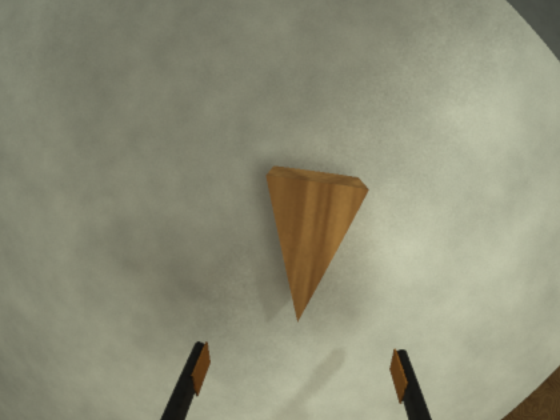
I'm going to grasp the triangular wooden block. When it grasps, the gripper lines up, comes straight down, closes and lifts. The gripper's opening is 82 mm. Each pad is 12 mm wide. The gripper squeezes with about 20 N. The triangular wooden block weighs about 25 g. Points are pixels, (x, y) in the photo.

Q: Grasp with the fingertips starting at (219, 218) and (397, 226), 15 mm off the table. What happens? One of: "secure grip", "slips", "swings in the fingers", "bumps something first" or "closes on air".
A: secure grip
